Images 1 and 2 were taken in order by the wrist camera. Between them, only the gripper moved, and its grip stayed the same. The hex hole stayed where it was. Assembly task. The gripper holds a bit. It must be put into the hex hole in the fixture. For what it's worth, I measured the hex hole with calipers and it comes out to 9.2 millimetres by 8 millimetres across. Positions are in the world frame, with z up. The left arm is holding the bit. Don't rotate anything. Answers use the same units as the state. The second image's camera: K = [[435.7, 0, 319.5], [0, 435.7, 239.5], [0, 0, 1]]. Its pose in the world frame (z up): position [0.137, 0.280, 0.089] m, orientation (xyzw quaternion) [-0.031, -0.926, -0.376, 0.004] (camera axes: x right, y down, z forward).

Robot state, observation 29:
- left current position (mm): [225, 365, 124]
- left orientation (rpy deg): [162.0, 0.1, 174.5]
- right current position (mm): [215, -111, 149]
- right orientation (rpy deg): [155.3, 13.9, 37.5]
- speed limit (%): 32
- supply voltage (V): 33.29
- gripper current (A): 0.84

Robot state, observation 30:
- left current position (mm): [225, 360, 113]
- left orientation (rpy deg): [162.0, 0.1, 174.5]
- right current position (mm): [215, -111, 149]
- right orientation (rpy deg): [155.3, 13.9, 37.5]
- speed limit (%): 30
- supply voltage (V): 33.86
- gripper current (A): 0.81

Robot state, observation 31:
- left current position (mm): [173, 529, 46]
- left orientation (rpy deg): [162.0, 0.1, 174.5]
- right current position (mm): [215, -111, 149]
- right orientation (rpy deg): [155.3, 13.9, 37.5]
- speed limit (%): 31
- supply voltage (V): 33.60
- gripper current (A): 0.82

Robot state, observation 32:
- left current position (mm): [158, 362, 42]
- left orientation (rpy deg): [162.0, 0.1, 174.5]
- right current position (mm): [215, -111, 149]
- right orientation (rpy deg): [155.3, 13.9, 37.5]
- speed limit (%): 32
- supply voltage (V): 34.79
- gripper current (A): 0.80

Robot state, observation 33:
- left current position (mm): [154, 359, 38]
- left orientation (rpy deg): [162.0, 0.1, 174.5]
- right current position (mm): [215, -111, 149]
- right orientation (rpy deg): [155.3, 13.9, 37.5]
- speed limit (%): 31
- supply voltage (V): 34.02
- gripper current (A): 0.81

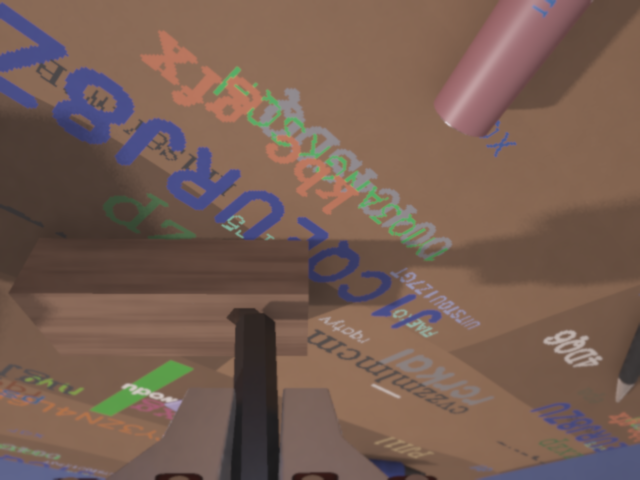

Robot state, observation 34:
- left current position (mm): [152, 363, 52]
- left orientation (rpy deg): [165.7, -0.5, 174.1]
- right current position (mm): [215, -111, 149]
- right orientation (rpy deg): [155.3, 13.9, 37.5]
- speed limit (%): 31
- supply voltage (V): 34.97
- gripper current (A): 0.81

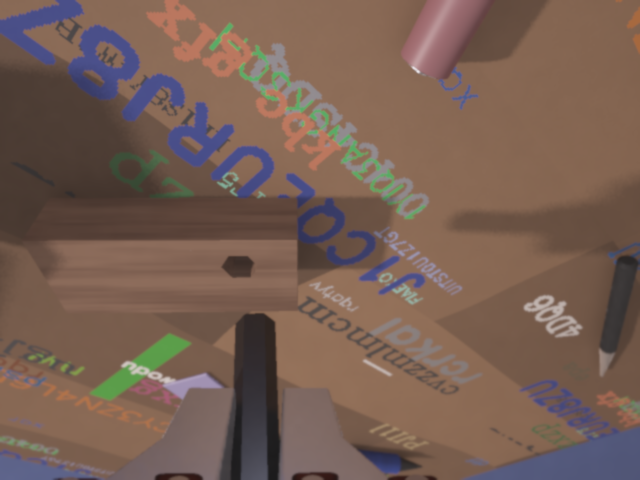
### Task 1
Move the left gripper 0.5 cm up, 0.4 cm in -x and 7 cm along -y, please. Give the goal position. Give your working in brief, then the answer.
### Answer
Now at [152, 363, 52]
Move by [-4, -70, 5]
x: 152 - 4 = 148
y: 363 - 70 = 293
z: 52 + 5 = 57
=> [148, 293, 57]

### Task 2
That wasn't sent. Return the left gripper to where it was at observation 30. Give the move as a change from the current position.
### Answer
[73, -3, 61]
